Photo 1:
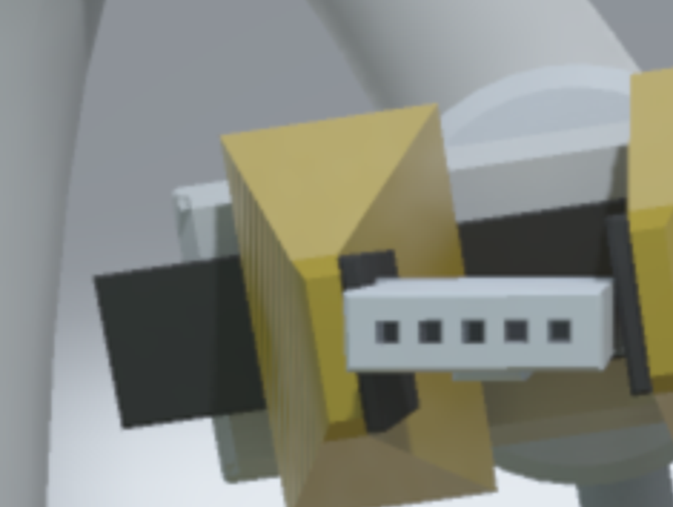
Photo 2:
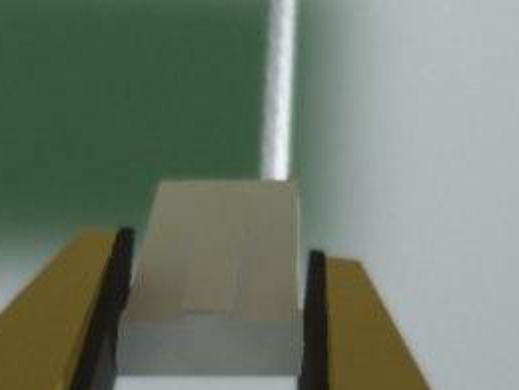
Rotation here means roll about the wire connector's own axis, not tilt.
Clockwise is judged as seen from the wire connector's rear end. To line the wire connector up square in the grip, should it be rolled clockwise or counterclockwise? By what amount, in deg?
8 deg clockwise

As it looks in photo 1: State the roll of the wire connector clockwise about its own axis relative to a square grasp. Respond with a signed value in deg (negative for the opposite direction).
8

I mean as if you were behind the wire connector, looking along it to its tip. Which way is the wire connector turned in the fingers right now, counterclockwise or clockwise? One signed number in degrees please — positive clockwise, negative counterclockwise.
-8
